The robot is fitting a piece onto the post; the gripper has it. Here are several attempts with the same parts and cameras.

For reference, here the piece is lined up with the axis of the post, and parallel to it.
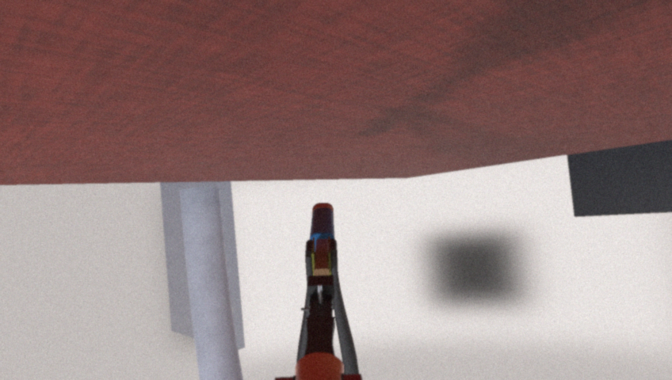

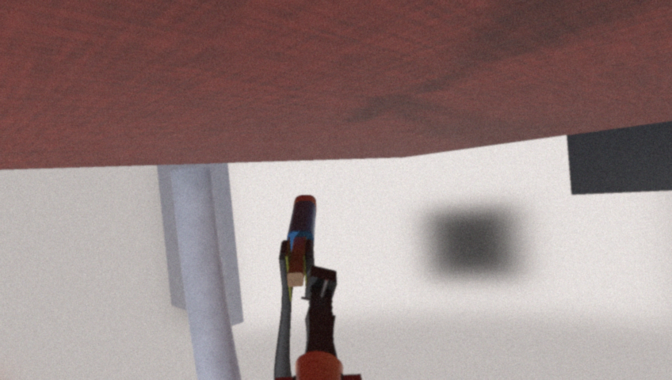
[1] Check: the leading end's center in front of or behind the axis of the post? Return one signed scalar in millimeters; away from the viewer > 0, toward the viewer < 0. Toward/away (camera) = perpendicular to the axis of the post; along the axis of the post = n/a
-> -3.3
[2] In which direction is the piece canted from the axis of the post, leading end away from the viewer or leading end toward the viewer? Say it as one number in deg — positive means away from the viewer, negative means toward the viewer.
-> 0.0
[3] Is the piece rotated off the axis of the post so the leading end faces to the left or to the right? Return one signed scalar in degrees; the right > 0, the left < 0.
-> 0.0
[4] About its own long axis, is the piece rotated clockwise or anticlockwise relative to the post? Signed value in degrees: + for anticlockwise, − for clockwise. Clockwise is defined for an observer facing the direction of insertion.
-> -17.5
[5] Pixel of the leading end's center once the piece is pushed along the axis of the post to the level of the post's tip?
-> [321, 274]
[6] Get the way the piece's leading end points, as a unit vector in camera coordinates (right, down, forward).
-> [-0.02, -0.31, 0.95]

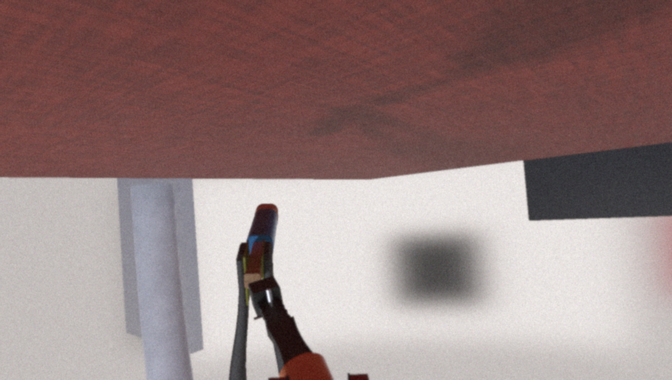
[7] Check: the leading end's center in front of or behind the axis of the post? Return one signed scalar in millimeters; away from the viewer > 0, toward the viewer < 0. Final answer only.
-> 0.3
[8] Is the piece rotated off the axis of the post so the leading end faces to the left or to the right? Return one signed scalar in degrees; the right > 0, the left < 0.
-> -17.0
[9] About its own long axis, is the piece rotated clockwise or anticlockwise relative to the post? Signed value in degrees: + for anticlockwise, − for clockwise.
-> 8.4
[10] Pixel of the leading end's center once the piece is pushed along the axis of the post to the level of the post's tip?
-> [264, 283]
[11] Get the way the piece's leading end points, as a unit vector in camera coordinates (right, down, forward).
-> [-0.39, -0.24, 0.89]

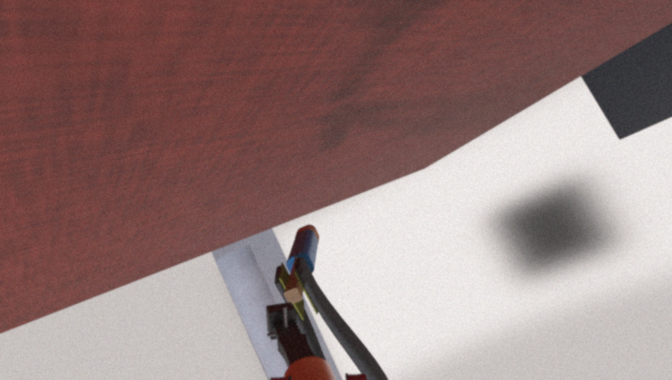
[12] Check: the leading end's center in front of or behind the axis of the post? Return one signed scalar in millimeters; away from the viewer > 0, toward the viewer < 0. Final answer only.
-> 2.8
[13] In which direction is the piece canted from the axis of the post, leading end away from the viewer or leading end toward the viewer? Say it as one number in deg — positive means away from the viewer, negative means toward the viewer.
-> 12.3
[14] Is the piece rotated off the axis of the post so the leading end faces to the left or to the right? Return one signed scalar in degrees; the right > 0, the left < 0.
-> -14.8
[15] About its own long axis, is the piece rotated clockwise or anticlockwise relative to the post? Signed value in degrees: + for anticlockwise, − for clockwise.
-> -22.1
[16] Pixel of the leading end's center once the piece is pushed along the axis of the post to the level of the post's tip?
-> [284, 300]
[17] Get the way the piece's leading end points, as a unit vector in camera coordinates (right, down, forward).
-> [-0.29, -0.05, 0.95]

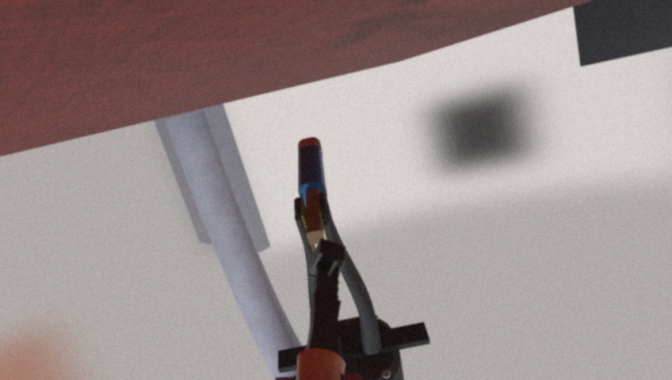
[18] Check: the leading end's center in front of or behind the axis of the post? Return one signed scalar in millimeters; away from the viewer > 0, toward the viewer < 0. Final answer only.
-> 0.5
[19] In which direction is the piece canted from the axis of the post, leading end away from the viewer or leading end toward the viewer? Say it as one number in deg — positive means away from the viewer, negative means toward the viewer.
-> -0.5
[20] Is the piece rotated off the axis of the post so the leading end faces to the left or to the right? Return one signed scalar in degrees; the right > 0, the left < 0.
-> 6.1
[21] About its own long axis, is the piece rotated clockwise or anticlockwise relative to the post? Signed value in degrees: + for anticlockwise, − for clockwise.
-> -34.0
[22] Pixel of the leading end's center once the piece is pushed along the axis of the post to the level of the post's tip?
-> [327, 237]
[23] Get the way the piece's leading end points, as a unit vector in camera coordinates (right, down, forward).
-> [0.03, -0.51, 0.86]

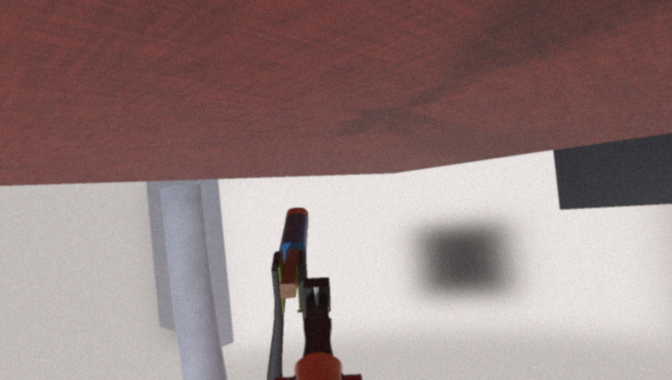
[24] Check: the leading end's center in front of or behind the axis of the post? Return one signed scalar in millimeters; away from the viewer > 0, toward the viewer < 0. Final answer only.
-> -1.8
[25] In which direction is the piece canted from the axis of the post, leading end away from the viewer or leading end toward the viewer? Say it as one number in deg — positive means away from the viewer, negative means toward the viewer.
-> 2.0
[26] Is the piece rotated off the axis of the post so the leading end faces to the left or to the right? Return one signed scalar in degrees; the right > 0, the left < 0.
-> -0.1
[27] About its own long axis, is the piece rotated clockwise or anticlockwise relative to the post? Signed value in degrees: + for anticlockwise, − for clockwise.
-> -0.4
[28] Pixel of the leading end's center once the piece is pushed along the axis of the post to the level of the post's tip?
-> [316, 288]
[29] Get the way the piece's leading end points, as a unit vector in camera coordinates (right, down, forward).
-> [-0.05, -0.24, 0.97]

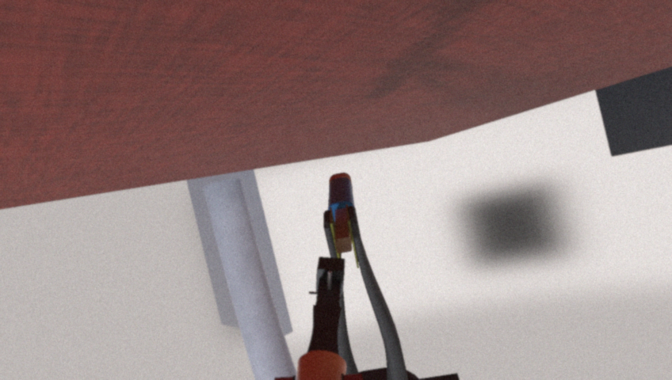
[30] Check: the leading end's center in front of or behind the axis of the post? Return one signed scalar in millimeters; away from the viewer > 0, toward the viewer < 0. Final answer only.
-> 7.6
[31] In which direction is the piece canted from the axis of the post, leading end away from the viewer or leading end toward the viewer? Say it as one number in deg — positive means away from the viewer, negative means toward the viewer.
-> -5.4
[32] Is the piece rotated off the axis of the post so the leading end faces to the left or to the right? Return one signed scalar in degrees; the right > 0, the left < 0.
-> 2.6
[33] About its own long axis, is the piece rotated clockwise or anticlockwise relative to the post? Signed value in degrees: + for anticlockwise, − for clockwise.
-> -14.3
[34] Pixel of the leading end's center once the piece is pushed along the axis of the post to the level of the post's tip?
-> [331, 262]
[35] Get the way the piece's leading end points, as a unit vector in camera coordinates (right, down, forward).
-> [0.05, -0.39, 0.92]

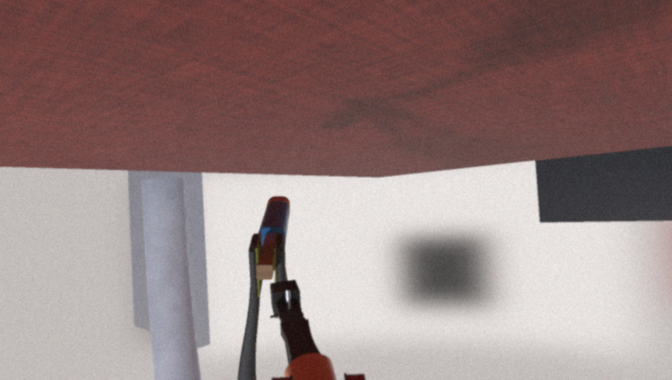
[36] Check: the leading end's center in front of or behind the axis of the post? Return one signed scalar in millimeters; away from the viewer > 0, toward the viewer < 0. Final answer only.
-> 7.0
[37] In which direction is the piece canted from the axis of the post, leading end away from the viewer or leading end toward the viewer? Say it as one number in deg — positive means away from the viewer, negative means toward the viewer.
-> 4.0
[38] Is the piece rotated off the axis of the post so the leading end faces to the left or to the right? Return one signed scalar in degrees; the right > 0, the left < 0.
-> -10.8
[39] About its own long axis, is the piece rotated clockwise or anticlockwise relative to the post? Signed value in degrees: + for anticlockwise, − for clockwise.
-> 3.1
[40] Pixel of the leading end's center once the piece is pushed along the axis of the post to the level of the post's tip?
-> [283, 290]
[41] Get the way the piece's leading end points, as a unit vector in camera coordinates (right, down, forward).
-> [-0.27, -0.22, 0.94]
